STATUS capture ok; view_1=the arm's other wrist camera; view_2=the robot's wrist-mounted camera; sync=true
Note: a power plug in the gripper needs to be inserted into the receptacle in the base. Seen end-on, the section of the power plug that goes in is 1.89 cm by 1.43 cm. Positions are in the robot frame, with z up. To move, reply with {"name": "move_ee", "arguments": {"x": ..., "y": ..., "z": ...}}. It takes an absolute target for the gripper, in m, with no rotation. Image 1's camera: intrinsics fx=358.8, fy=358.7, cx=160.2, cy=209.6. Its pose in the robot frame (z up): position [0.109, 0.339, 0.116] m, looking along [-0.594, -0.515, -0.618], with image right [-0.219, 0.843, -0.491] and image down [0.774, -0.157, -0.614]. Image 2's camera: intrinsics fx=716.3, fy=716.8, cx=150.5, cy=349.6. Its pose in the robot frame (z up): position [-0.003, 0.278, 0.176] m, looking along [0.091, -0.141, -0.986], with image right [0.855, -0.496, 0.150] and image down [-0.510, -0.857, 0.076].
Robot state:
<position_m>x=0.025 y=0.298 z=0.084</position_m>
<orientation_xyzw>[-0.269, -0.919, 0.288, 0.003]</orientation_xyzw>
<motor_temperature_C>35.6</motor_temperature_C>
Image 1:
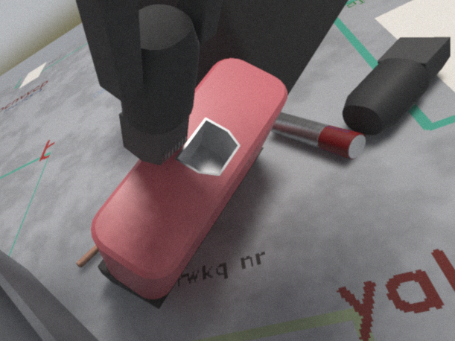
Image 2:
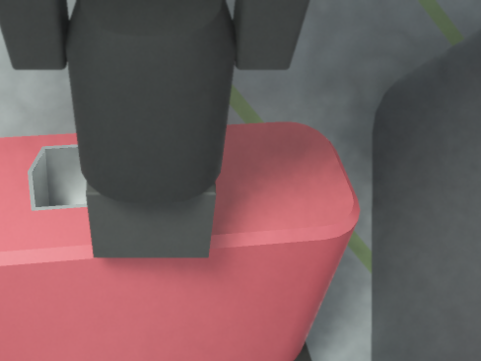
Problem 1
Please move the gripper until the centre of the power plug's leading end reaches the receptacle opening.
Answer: {"name": "move_ee", "arguments": {"x": 0.021, "y": 0.312, "z": 0.073}}
